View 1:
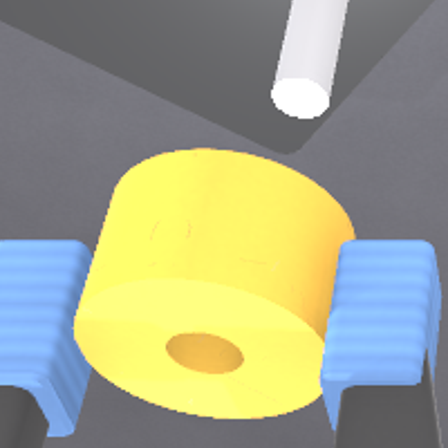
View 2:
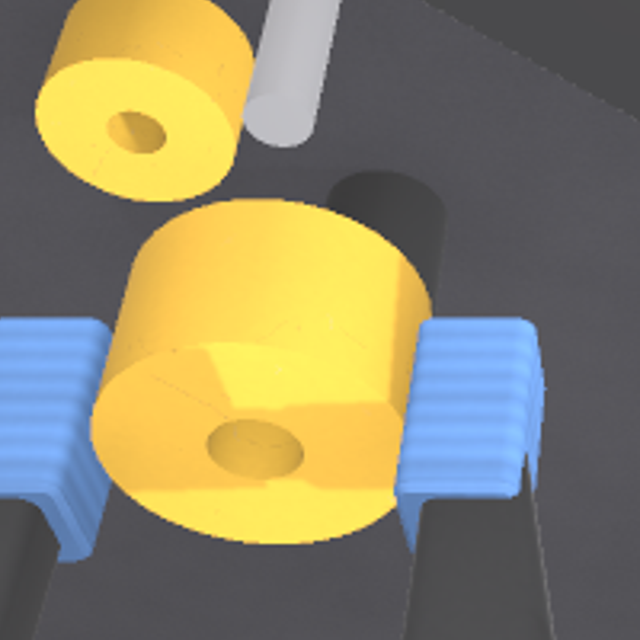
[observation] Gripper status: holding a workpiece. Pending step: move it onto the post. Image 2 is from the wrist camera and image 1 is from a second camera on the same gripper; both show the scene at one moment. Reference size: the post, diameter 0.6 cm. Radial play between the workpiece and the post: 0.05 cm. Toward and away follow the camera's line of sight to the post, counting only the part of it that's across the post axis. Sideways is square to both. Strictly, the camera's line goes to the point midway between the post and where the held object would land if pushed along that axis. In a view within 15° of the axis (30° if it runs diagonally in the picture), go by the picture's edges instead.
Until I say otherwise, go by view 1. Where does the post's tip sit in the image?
(300, 98)
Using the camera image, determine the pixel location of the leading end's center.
(236, 225)
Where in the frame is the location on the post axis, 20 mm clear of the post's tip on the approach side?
(270, 241)
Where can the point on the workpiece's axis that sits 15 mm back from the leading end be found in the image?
(205, 352)
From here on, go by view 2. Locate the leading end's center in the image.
(283, 305)
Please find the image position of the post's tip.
(277, 121)
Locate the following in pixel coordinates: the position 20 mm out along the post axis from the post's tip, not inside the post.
(238, 291)
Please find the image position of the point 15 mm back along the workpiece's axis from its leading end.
(255, 448)
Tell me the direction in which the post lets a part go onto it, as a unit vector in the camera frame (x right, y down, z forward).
[-0.01, -0.77, 0.64]
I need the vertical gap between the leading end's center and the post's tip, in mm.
19.7 mm
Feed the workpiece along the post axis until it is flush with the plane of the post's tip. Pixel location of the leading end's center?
(318, 137)
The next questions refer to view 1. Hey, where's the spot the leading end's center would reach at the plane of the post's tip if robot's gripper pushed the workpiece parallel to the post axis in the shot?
(268, 84)
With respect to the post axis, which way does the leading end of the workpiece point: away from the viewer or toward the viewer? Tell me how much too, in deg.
toward, 2°
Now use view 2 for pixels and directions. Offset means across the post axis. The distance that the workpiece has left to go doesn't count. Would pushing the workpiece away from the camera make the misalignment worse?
Yes
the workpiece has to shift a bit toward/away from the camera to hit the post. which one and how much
toward, 0.8 mm
